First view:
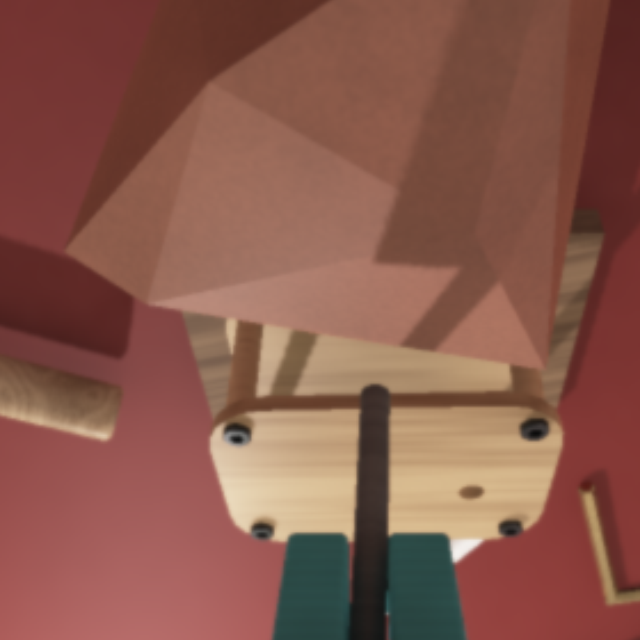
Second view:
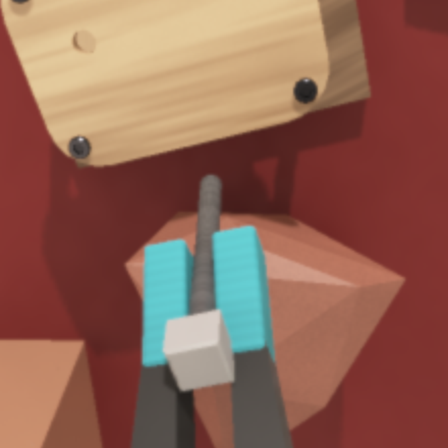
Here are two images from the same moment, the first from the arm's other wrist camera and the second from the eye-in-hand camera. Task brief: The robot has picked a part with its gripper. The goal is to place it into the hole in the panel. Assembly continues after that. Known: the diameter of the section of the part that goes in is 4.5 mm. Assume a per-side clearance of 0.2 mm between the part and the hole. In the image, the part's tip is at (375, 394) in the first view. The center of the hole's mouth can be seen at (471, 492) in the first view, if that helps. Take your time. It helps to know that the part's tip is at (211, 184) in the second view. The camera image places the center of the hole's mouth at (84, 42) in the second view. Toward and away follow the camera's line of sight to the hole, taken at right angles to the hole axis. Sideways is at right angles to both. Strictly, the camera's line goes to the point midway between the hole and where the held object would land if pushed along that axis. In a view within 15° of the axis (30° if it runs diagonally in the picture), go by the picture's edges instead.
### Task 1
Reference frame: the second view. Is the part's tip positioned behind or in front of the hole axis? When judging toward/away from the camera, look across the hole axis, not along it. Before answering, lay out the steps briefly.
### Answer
The second view: tip at (211, 184), hole at (84, 42)
The first view: tip at (375, 394), hole at (471, 492)
Let g be the gap along the axis, d the offset away from the second view's camera, and s the offset to the right in the second view
s ≈ 35.8 mm
In the second view it looks -0.7 mm out along the axis: 0.32 g + 0.88 d - 0.35 s = -0.7
In the first view it looks -15.6 mm out along the axis: 0.85 g - 0.33 d - 0.42 s = -15.6
Solving: g = 4.0 mm, d = 12.0 mm
So: behind

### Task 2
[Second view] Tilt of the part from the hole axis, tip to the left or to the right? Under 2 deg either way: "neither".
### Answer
left

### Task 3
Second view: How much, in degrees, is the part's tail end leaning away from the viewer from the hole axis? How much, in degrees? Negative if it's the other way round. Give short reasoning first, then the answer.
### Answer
Tip at (211, 184)
50 mm back along its center line: (201, 332)
If it were straight, that would be at (183, 313)
The difference has a component of 9.8 px away from the viewer
At about 5.49 px/mm, that's 9.8 / 5.49 = 1.8 mm
Its tail end leans asin(1.8 / 50) = 2° that way, so its tip points toward the viewer
So: +2
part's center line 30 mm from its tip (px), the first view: (370, 569)
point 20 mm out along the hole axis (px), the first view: (481, 592)
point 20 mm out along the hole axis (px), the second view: (57, 68)
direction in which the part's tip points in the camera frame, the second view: [0.04, -0.60, 0.80]
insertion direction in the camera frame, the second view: [0.09, -0.54, 0.84]
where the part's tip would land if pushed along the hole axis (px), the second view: (212, 178)
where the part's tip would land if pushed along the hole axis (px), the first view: (375, 375)
